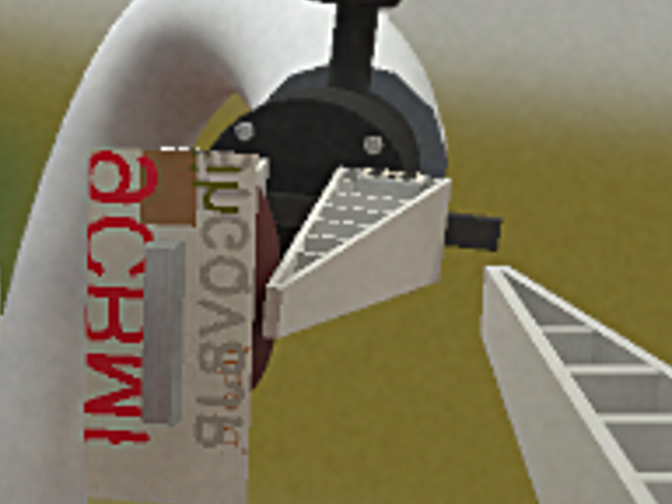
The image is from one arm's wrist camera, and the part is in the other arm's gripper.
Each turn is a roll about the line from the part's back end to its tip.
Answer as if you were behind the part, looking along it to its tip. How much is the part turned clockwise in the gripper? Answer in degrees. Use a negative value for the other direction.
4
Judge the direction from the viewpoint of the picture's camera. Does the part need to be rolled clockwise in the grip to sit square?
yes
